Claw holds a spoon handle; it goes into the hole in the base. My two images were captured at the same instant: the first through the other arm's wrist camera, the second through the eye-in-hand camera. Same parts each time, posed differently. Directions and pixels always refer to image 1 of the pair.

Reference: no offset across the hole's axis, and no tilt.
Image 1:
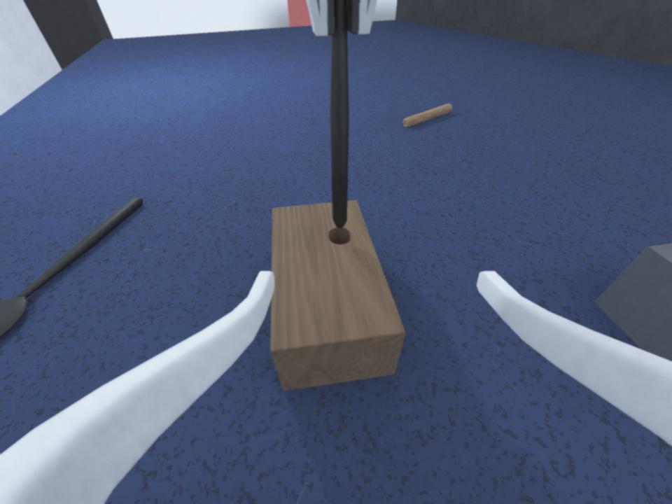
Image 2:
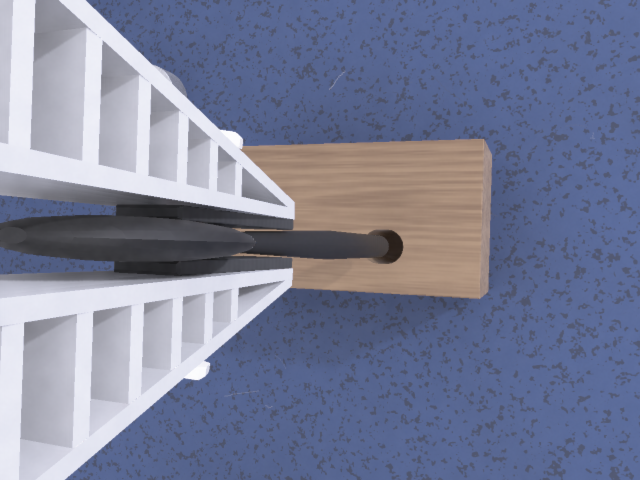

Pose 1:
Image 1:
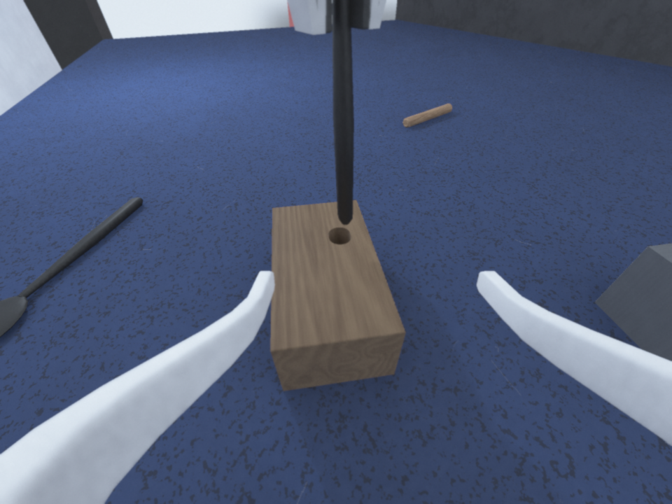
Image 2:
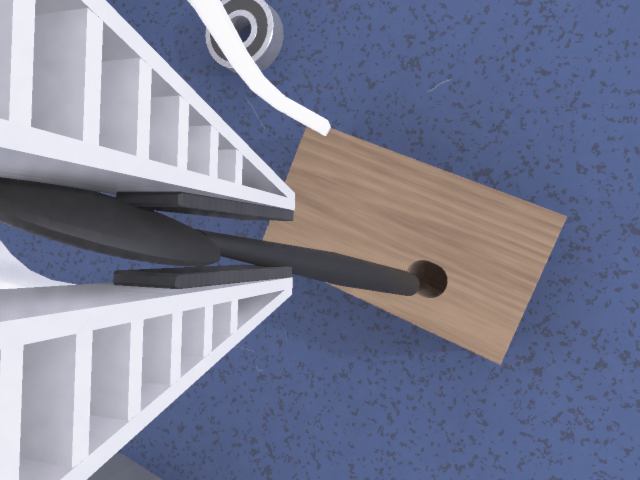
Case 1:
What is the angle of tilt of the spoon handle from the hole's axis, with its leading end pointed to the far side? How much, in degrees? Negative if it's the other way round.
10
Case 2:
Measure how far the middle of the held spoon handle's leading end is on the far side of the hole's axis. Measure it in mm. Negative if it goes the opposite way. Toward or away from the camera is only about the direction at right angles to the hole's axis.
-2
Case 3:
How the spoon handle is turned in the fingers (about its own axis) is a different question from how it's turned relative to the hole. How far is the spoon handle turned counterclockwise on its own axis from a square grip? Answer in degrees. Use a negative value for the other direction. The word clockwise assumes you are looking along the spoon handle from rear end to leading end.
-20
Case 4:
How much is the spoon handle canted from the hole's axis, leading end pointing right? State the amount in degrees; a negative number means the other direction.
1
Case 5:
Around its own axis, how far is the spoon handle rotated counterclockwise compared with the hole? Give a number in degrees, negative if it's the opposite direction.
0
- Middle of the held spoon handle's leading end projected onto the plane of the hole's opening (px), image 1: x=344, y=238
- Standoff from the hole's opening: 12 mm

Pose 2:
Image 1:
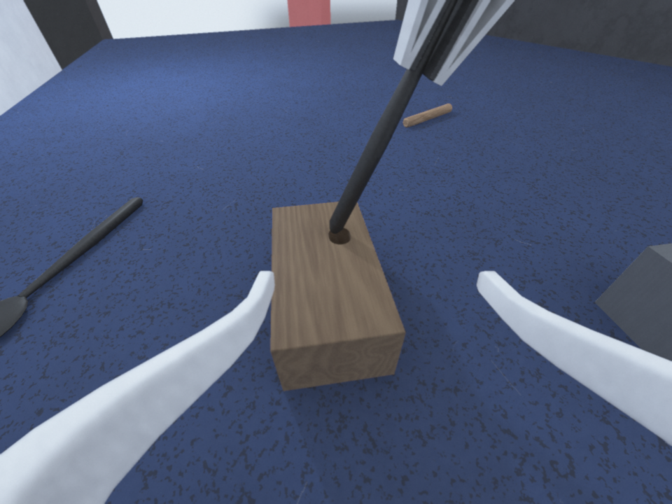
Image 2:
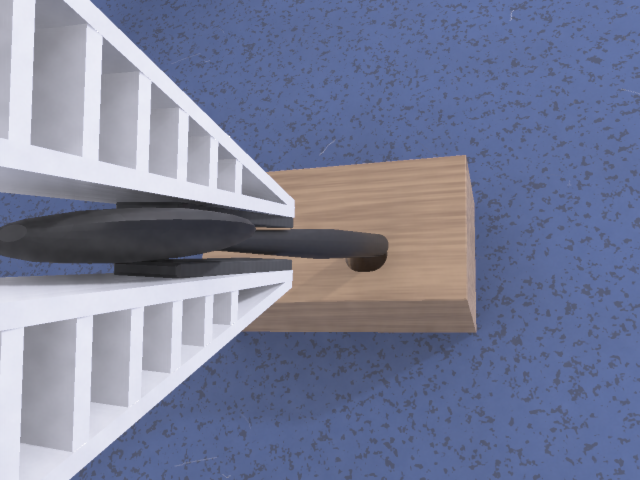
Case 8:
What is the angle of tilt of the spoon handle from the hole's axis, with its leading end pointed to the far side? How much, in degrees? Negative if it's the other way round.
-2
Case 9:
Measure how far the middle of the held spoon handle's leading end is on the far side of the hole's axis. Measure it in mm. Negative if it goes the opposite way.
3
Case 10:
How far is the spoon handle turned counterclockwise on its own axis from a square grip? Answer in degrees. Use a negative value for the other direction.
10
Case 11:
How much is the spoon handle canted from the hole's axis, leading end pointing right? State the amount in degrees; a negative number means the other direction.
-23
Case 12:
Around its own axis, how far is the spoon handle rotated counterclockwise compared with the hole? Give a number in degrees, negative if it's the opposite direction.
6
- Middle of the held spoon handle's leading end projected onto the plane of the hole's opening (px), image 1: x=333, y=231
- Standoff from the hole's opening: 1 mm

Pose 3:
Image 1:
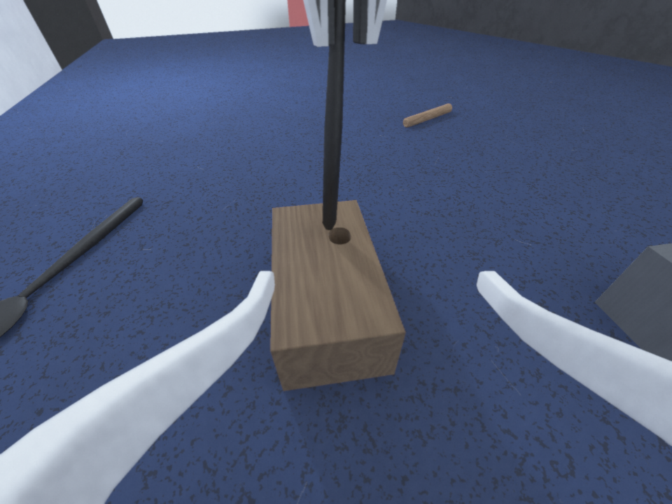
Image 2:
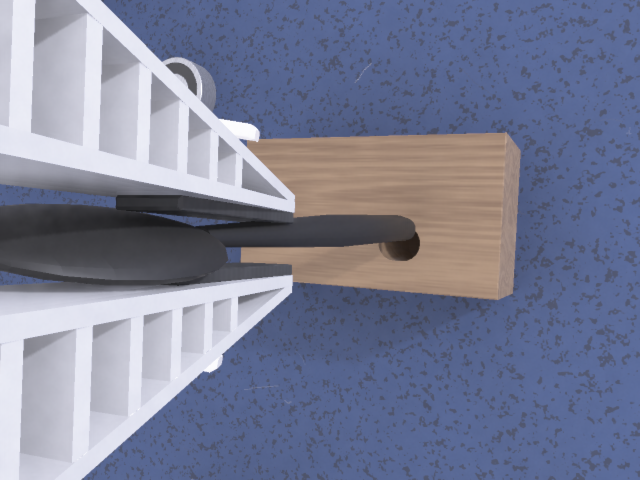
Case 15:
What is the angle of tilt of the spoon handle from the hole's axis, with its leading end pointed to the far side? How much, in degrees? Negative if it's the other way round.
1
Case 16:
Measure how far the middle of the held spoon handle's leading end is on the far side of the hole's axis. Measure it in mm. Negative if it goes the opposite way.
2
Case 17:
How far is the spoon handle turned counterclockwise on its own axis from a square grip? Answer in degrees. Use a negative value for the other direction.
-18
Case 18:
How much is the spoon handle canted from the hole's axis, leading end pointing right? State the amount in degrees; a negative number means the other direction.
-3
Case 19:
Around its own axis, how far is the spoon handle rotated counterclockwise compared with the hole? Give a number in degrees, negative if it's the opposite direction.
-17
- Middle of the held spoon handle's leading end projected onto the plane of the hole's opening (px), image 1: x=329, y=232
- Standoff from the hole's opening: 4 mm
